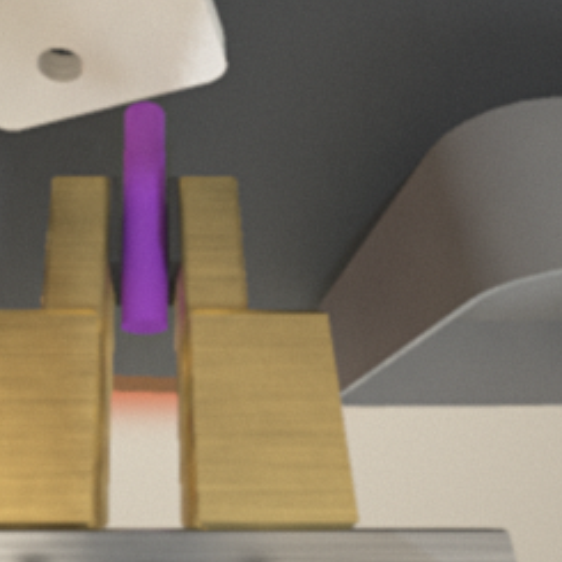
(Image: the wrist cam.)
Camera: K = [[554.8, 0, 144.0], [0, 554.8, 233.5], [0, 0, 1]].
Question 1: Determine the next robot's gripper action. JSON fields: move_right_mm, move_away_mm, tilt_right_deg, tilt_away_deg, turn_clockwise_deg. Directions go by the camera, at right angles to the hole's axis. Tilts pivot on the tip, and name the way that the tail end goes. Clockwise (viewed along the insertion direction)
{"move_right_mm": -17.9, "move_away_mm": -6.7, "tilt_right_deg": 0, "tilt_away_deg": 0, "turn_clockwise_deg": 0}
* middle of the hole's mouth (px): (60, 65)
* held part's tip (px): (144, 114)
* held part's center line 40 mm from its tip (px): (144, 290)
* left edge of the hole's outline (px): (36, 64)
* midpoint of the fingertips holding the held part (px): (144, 206)
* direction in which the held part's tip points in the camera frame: [0.00, -0.89, 0.45]
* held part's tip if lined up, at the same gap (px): (58, 87)
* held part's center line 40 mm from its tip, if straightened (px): (144, 290)
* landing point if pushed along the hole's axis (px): (144, 93)
